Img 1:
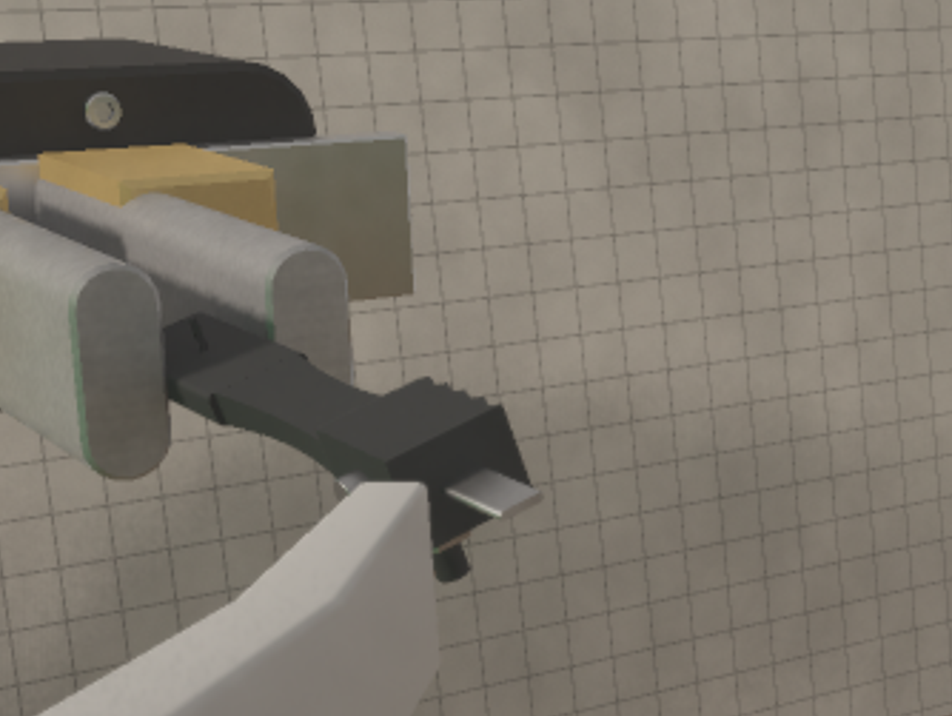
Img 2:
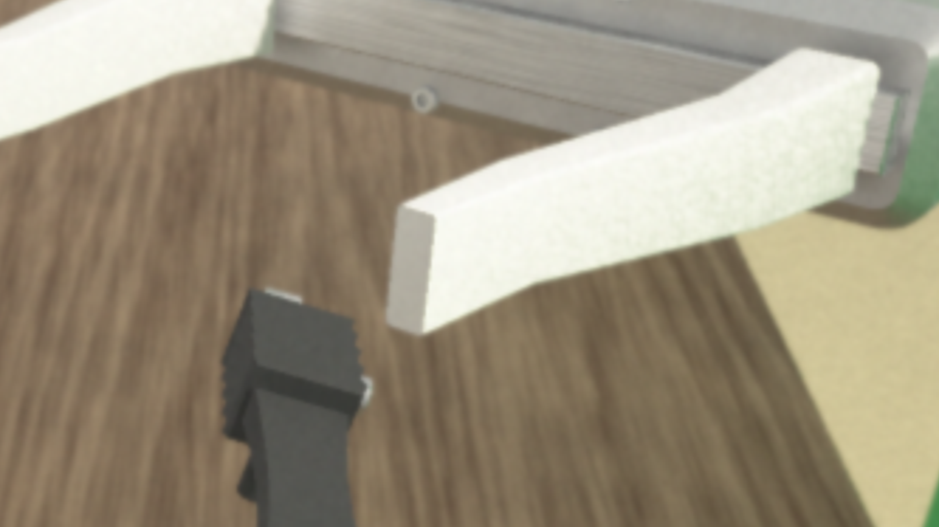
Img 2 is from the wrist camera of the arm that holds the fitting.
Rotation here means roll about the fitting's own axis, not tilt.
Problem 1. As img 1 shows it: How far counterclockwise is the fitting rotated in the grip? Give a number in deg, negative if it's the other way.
17
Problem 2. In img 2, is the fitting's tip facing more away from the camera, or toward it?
Away
